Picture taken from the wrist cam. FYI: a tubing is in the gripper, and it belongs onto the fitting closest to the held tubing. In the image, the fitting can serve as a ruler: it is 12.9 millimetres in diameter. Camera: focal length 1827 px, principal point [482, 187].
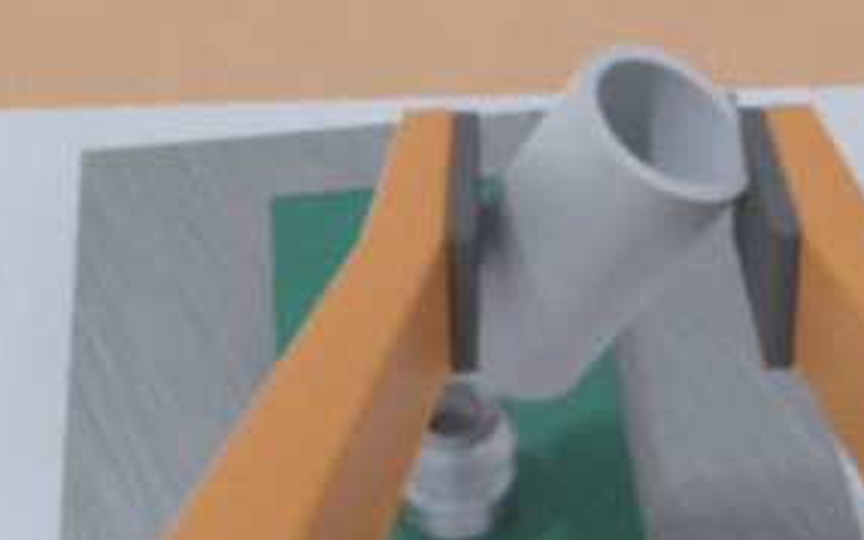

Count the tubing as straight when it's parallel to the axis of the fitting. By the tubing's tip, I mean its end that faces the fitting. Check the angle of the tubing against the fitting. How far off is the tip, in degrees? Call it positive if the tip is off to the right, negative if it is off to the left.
-27°
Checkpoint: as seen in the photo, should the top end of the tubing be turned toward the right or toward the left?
left
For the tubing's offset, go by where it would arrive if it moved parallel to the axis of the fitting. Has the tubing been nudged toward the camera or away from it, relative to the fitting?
Away from it
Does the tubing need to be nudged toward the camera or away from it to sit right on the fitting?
Toward it
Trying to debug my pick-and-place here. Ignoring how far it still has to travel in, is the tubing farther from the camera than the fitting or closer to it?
Farther
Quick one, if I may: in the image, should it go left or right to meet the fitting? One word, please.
left
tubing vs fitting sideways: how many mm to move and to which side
5 mm, left
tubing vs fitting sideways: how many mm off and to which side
5 mm, right
